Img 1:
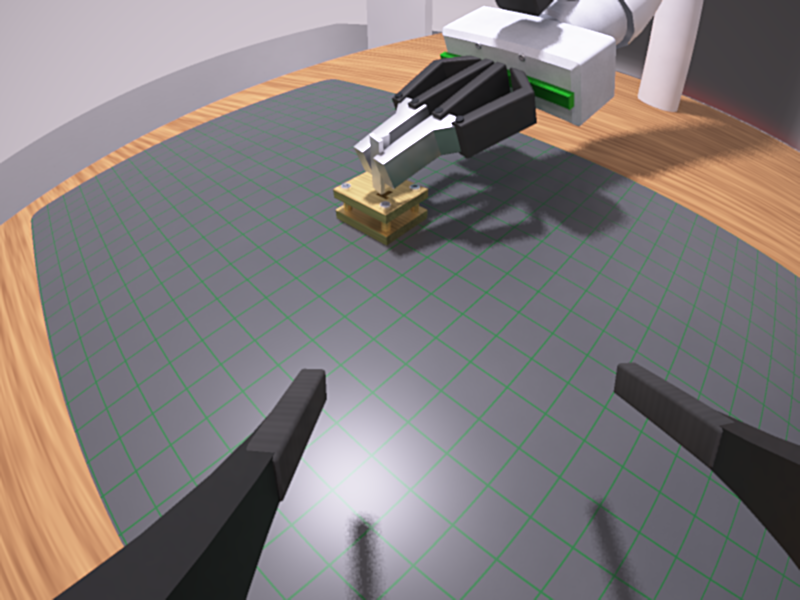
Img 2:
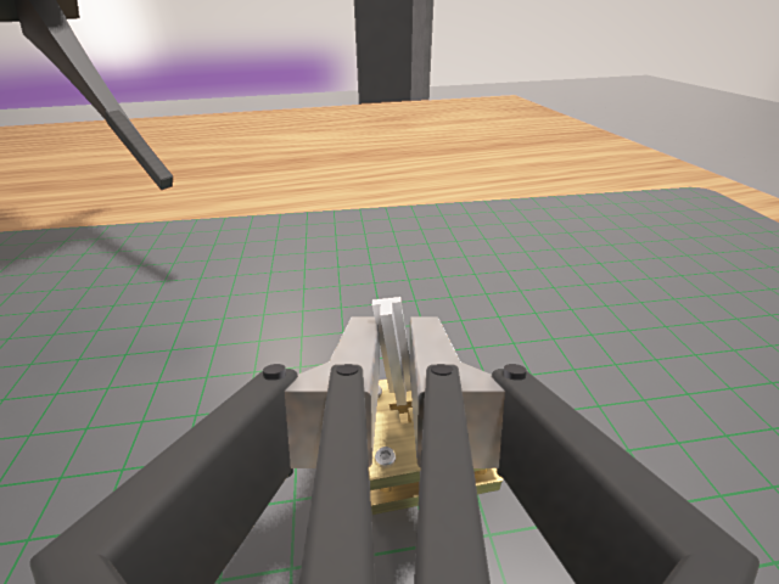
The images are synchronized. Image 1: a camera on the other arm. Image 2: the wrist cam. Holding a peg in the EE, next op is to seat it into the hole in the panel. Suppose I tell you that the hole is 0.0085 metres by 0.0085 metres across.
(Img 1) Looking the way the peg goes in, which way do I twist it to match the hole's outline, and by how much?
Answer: Counterclockwise, 11°
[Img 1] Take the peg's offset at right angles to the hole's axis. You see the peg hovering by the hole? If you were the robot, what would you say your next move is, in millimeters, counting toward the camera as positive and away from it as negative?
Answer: -2.0 mm
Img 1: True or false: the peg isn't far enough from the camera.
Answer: True
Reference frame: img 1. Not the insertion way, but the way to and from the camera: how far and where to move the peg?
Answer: 2.0 mm farther from the camera
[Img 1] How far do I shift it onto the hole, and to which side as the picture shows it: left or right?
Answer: 1.6 mm to the right
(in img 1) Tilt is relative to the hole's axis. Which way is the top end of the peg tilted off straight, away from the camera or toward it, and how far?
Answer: Toward the camera, 10 degrees
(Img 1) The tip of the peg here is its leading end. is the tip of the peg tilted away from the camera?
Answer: yes
